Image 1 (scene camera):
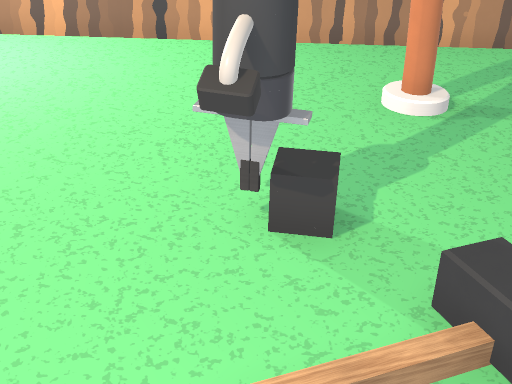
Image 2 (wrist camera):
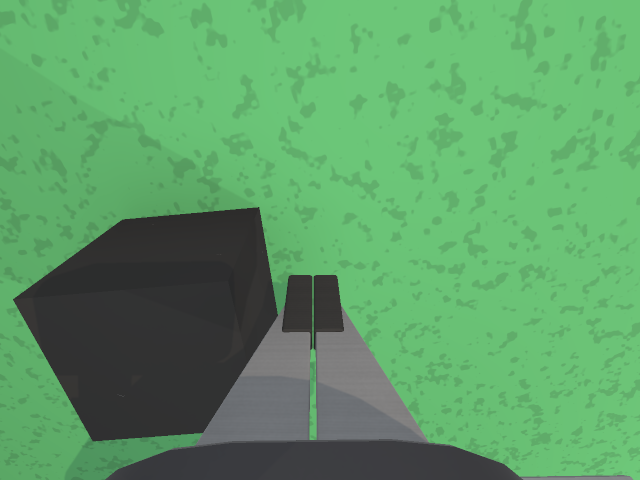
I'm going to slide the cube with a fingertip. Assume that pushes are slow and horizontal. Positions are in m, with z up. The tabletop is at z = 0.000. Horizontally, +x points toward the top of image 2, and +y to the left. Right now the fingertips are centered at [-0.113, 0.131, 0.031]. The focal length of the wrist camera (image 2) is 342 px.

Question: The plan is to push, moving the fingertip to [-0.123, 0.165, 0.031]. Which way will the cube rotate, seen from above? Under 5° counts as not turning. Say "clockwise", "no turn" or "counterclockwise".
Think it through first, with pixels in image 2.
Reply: The push goes from [313, 283] to [223, 306].
In image 2, it goes mostly left.
The center of mass is at [184, 312].
The push's line passes through the center of mass.
Pushing left, through the center of mass, slides it with almost no turn.
Answer: no turn

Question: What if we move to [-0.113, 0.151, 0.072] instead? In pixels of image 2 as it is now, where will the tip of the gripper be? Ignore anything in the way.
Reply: [233, 371]

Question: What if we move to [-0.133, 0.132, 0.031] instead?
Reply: [311, 328]
